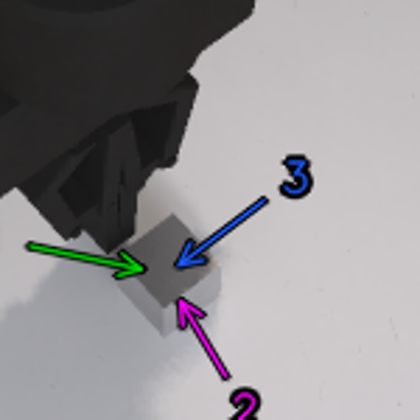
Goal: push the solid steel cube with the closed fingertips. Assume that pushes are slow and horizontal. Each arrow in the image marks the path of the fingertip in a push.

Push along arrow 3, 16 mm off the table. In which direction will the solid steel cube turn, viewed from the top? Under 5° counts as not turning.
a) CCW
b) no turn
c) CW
b
